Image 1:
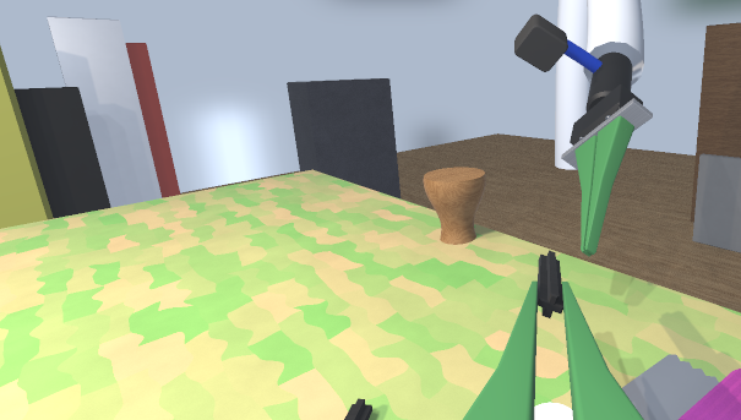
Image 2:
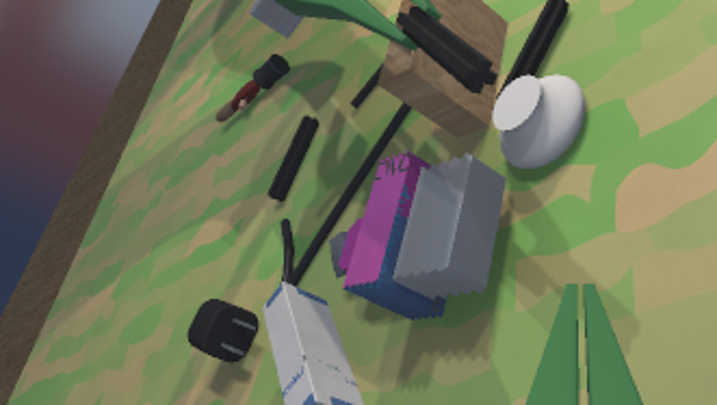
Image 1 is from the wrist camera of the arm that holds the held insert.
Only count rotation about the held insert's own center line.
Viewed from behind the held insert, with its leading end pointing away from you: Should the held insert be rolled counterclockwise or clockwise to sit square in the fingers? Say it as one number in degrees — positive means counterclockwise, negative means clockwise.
20

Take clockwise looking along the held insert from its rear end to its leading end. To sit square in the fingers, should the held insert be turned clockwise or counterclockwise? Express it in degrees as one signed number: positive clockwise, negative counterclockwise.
-20

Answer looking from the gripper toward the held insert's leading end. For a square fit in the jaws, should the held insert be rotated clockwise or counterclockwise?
counterclockwise

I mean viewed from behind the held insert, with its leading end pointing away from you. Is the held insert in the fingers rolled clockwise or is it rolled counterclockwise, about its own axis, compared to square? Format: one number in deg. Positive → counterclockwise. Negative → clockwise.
-20
